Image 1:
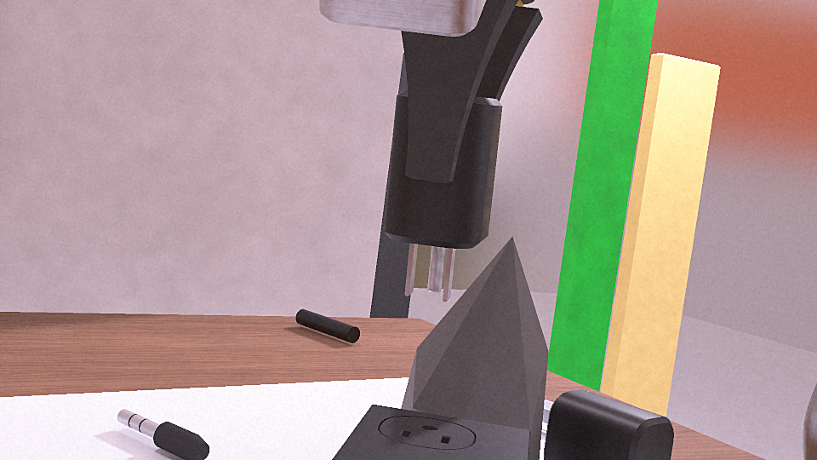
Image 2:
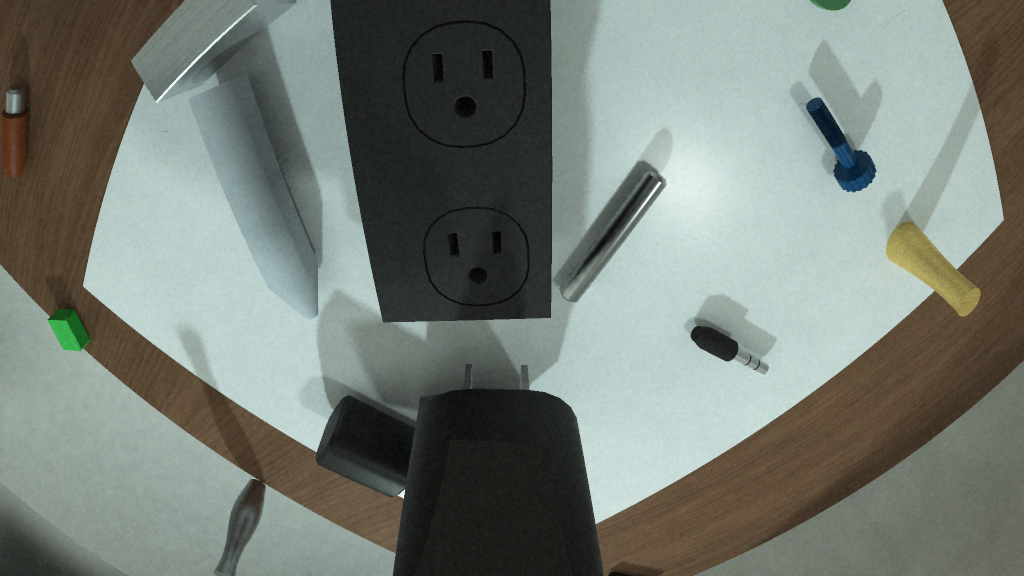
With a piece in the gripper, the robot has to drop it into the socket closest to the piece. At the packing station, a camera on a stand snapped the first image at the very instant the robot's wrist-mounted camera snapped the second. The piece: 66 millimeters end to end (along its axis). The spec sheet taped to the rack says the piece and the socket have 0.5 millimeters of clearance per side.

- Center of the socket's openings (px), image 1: [427, 431]
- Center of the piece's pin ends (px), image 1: [430, 294]
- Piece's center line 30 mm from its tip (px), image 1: [439, 205]
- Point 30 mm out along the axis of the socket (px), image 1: [439, 341]
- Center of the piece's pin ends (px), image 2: [495, 390]
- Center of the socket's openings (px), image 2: [476, 259]
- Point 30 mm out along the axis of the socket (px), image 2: [469, 319]
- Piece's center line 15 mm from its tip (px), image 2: [496, 436]
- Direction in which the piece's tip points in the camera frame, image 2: [-0.03, -0.50, 0.87]
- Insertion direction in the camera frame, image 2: [-0.01, -0.54, 0.84]
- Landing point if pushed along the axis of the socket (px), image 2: [498, 291]
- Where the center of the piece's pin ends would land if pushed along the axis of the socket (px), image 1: [414, 419]
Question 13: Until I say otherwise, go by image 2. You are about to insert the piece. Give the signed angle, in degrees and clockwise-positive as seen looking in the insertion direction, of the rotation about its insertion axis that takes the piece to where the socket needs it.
-4°
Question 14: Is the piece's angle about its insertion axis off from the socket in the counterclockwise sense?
No.
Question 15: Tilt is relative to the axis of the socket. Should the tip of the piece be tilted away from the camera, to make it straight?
No
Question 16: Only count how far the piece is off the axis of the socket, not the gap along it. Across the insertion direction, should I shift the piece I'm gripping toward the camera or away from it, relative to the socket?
I should shift it toward the camera.
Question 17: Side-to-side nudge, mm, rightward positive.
-7.4 mm
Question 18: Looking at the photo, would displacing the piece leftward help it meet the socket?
Yes
